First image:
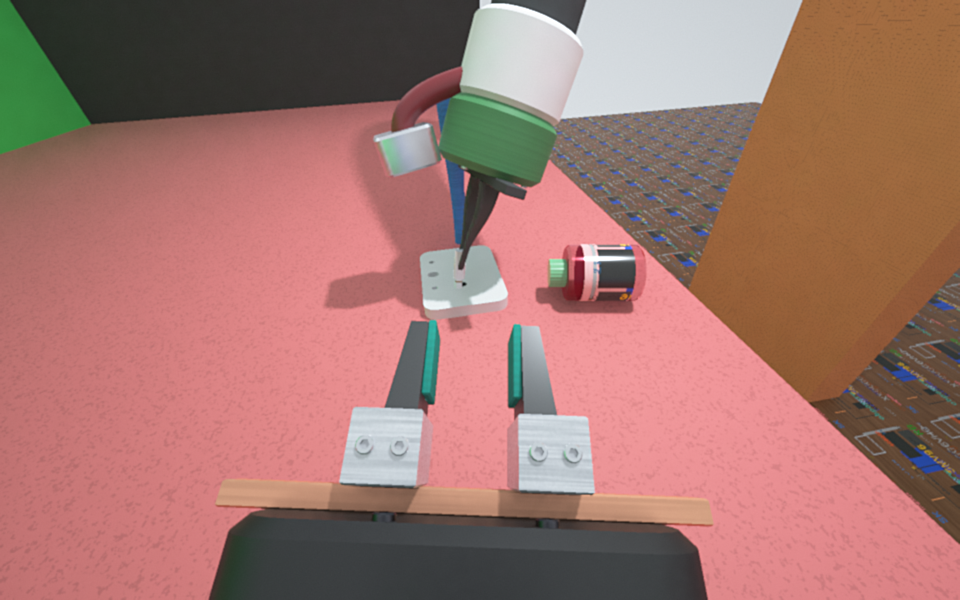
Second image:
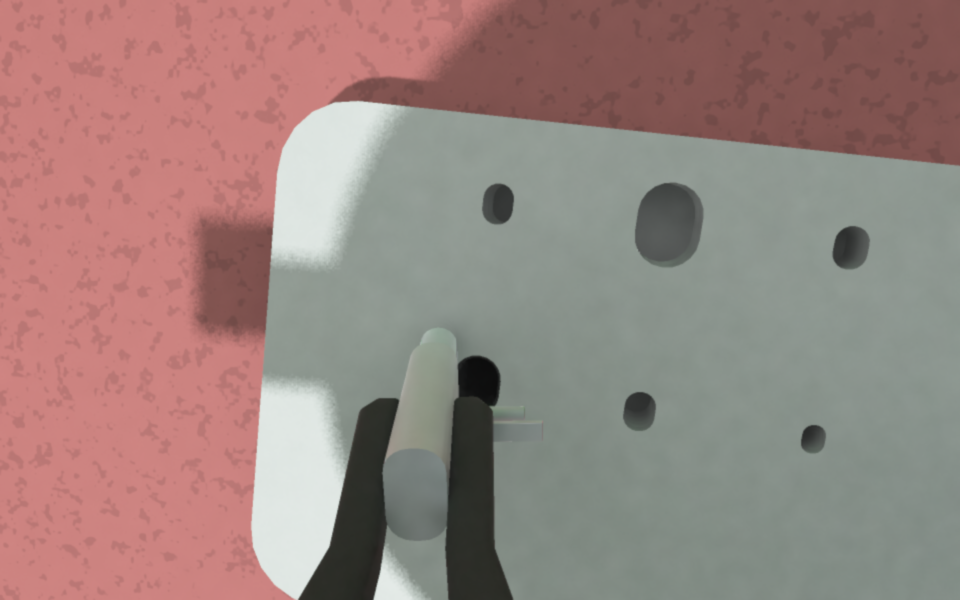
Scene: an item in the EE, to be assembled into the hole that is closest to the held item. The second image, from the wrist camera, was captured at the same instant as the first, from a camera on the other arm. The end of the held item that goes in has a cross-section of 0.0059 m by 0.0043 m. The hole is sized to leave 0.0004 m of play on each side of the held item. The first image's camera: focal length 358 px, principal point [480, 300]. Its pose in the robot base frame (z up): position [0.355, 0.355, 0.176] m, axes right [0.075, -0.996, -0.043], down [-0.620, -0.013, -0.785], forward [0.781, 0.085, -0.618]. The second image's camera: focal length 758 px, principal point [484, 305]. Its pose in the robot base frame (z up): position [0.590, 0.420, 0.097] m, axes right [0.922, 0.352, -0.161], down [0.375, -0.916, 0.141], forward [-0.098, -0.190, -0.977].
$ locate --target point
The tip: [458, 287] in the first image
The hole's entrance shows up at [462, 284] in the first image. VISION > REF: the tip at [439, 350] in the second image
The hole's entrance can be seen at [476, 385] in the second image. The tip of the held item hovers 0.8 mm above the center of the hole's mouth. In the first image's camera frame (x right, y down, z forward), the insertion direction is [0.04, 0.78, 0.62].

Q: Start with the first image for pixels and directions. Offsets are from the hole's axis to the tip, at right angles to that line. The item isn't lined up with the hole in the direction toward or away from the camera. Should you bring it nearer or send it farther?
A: Farther

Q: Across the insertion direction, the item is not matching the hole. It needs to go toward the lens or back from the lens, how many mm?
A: Back from the lens, 5 mm.

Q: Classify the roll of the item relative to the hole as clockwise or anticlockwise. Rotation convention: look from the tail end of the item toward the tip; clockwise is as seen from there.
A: Anticlockwise

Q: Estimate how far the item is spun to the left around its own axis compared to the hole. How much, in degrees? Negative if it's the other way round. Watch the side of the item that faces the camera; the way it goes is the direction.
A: -7

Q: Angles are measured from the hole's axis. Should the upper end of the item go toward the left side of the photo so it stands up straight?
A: Yes

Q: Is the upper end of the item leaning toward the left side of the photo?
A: No

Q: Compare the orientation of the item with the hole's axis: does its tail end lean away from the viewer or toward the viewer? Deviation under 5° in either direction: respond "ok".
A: Away
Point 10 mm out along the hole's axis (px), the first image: [461, 273]
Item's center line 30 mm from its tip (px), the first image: [461, 251]
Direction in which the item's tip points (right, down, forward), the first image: [-0.10, 0.89, 0.45]
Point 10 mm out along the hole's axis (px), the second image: [460, 408]
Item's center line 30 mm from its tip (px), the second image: [416, 492]
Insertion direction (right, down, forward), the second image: [0.16, -0.14, 0.98]
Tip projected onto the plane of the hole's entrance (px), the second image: [440, 348]
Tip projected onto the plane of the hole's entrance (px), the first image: [458, 288]
